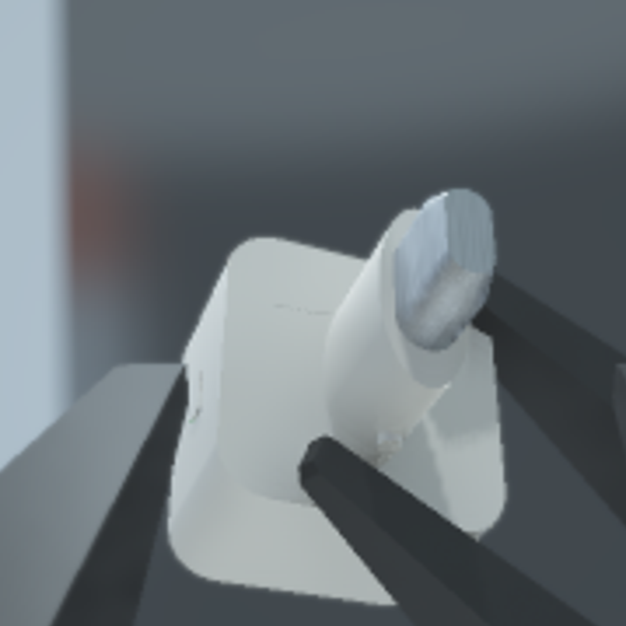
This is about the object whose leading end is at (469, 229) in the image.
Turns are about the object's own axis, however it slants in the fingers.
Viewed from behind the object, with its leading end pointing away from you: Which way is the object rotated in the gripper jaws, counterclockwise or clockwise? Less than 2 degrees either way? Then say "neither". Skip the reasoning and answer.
clockwise
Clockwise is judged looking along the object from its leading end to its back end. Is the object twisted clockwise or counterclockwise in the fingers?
counterclockwise
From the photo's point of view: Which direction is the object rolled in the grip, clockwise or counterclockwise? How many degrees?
counterclockwise, 21 degrees
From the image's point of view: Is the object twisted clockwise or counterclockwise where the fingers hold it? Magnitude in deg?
counterclockwise, 21 degrees
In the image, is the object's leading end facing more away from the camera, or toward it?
toward
